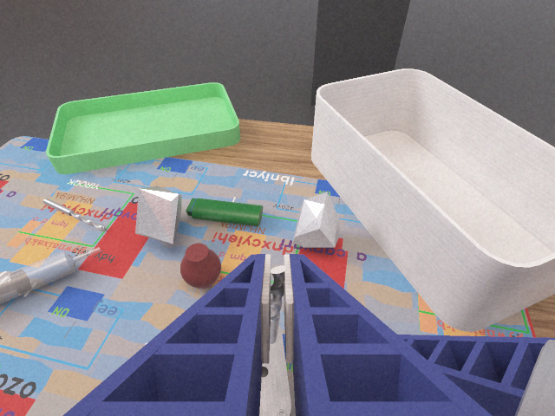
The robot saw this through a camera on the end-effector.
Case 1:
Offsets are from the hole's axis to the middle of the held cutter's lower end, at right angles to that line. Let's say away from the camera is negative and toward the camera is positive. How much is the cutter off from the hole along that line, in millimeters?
-0.9 mm
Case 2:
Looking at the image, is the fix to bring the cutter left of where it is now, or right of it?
The fix is to bring it left.
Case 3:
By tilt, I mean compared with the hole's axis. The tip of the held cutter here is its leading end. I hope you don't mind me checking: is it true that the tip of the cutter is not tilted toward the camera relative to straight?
Yes
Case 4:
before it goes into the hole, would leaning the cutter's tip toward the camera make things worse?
no
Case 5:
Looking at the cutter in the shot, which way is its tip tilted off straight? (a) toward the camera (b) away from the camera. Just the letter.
b
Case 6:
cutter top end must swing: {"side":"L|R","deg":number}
{"side":"L","deg":2}
